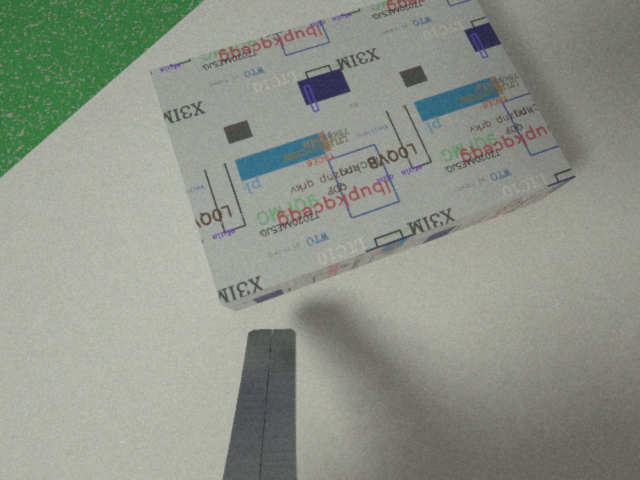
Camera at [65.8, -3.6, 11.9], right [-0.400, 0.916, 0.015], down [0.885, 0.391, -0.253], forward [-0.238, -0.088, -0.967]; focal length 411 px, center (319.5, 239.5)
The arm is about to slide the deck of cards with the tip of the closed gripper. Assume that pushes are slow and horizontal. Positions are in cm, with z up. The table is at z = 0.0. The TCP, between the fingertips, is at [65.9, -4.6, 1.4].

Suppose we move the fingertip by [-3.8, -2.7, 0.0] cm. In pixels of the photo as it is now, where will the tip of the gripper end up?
[242, 164]

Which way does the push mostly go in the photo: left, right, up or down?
up

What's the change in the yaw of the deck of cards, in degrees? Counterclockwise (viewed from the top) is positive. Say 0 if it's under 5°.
-28

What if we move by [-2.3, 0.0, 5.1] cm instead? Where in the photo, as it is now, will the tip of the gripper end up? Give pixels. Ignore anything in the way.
[308, 171]
